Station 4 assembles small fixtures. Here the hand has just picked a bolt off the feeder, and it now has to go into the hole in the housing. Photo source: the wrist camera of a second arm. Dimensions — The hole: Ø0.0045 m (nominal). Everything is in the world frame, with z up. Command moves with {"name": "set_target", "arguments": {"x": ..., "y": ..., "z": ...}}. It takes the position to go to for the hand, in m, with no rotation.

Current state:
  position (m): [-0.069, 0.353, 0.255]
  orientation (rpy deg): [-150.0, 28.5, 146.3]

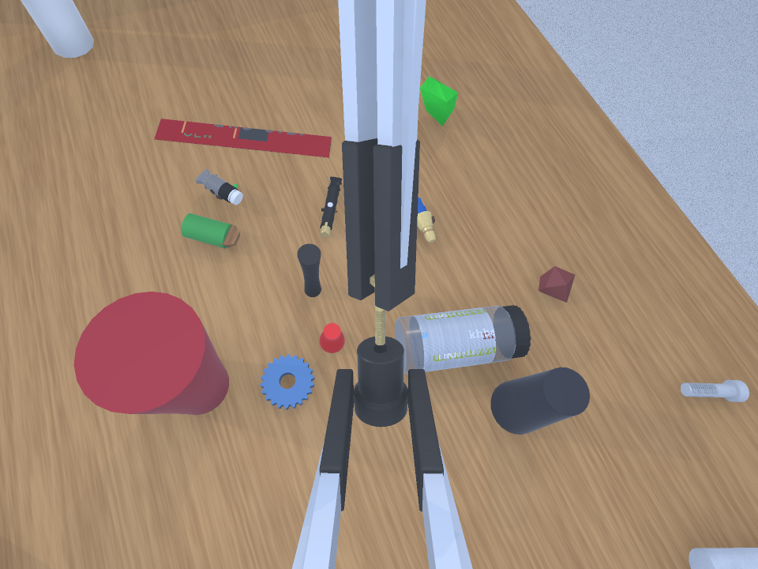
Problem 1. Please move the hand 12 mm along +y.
{"name": "set_target", "arguments": {"x": -0.069, "y": 0.365, "z": 0.255}}
